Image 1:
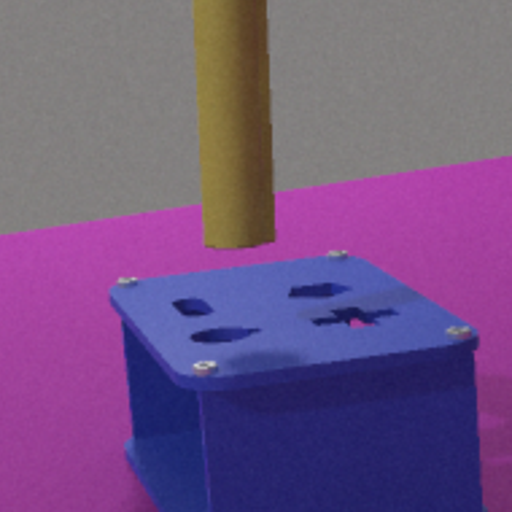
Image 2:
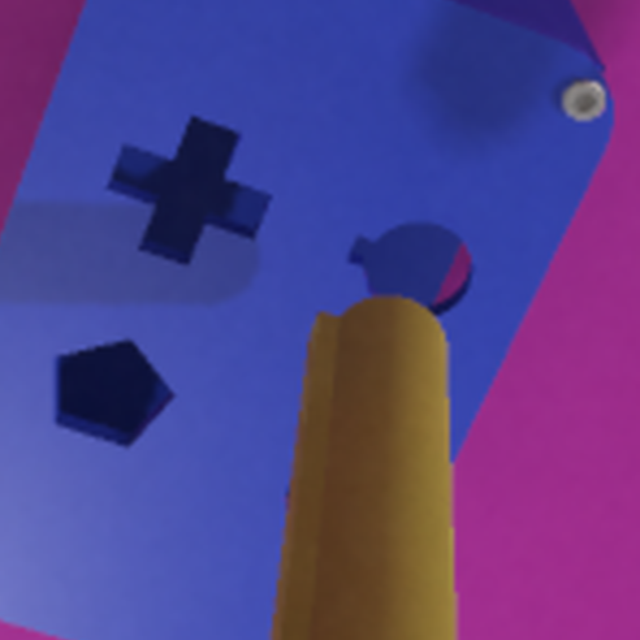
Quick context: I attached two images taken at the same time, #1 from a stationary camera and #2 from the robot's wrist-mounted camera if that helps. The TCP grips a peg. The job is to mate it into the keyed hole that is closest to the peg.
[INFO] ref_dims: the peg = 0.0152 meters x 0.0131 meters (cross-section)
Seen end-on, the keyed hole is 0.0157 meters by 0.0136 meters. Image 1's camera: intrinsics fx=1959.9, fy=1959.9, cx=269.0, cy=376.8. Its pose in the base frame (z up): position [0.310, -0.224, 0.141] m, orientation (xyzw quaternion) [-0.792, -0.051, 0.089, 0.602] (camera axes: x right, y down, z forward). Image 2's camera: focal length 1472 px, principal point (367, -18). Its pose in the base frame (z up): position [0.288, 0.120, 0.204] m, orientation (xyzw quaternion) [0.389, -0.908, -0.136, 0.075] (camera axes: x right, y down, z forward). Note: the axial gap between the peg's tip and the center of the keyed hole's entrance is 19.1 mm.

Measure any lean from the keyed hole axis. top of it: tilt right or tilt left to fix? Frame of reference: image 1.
left
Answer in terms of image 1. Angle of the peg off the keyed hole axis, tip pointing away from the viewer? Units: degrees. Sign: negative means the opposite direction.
-2.9
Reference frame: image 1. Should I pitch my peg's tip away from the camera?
Yes.
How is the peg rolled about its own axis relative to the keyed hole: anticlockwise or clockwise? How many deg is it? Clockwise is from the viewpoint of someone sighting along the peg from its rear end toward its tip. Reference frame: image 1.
anticlockwise, 1.6 degrees
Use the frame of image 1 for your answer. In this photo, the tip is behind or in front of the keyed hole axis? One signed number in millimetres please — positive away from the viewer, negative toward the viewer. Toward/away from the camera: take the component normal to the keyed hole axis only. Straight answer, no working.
1
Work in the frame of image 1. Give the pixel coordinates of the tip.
(234, 245)
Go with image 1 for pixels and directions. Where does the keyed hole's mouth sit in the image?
(220, 335)
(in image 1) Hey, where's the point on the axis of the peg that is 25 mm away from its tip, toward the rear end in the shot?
(229, 127)
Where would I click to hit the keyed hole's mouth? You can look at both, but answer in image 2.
(418, 271)
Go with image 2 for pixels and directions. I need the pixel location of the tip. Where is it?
(387, 345)
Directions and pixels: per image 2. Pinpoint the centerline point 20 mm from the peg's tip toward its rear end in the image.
(383, 458)
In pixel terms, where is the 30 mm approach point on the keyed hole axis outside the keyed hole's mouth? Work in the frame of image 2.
(436, 412)
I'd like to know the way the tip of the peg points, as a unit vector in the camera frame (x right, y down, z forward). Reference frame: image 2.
[0.03, -0.32, 0.95]
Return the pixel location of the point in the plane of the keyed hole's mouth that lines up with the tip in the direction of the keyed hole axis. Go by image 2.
(381, 261)
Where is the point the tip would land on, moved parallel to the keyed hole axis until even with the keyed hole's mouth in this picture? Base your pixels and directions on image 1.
(242, 331)
